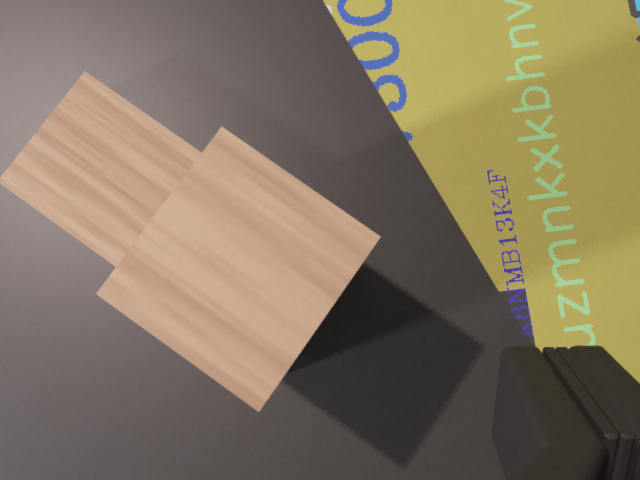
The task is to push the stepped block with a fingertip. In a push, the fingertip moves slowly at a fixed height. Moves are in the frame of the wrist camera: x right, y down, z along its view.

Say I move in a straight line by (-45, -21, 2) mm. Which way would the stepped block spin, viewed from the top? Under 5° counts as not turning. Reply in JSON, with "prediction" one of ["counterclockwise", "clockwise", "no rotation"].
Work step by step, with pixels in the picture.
The push goes from (546, 395) to (311, 284).
In the picture, it goes mostly left.
The center of mass is at (219, 251). Projected to the push's height, it's at (198, 236).
The push's line passes through the center of mass.
Pushing left, through the center of mass, slides it with almost no turn.
Answer: {"prediction": "no rotation"}

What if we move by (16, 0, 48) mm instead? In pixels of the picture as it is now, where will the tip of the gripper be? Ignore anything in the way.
(538, 349)
